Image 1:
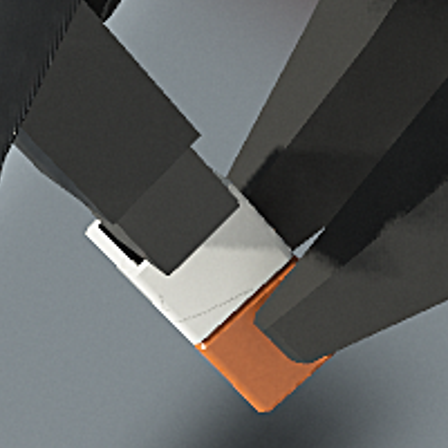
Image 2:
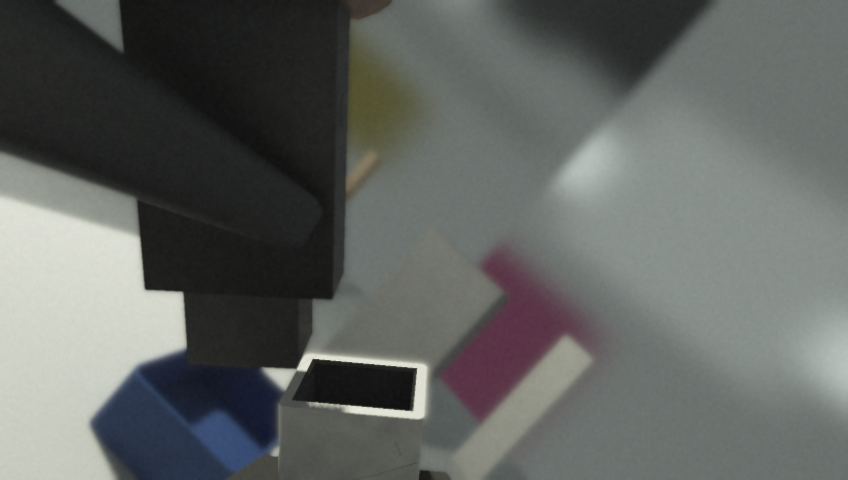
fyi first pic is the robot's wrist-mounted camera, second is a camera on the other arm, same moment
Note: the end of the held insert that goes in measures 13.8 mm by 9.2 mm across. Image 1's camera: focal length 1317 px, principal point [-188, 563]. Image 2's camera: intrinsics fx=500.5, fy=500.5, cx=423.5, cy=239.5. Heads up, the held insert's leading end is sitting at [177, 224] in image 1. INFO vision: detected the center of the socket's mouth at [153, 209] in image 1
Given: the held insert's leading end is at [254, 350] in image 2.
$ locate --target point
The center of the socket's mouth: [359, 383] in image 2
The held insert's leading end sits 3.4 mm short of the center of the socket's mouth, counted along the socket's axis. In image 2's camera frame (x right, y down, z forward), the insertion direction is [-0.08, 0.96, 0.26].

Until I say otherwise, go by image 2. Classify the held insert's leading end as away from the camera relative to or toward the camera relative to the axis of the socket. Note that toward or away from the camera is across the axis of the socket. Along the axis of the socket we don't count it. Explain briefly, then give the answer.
Image 2: leading end at [254, 350], socket at [359, 383]
Image 1: leading end at [177, 224], socket at [153, 209]
Let g be the gap along the axis, d the offset away from image 2's camera, and s the offset to the right in image 2
s ≈ -13.8 mm
In image 2 it looks 3.9 mm out along the axis: 0.85 g + 0.52 d + 0.06 s = 3.9
In image 1 it looks 0.7 mm across the axis (right is positive): -0.96 d - 0.29 s = 0.7
Solving: g = 3.5 mm, d = 3.4 mm
Answer: Away
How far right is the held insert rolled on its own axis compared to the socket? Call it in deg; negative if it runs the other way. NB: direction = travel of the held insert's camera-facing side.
3
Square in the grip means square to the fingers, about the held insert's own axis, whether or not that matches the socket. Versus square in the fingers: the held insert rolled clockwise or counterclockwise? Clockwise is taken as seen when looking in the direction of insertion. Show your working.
Across its leading end, its midline runs from [205, 348] to [303, 353]
Square in the fingers, that would run from [201, 359] to [303, 342]
So it's rolled about 26° clockwise
Answer: Clockwise
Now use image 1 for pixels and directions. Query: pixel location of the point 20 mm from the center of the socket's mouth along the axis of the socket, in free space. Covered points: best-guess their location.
[32, 78]
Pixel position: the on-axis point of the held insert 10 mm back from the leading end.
[113, 155]
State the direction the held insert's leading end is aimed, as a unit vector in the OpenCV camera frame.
[0.72, 0.55, 0.41]
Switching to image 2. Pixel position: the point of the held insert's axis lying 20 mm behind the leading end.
[250, 204]
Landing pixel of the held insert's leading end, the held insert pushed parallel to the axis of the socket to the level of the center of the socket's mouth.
[254, 373]
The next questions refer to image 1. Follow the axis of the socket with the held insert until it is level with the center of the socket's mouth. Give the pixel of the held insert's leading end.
[198, 247]
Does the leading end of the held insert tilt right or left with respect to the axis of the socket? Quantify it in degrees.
0°
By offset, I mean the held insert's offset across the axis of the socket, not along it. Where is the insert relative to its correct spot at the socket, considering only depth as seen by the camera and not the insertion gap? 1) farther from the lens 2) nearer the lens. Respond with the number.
2
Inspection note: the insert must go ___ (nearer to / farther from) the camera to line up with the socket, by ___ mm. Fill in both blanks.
Farther from, 14.2 mm
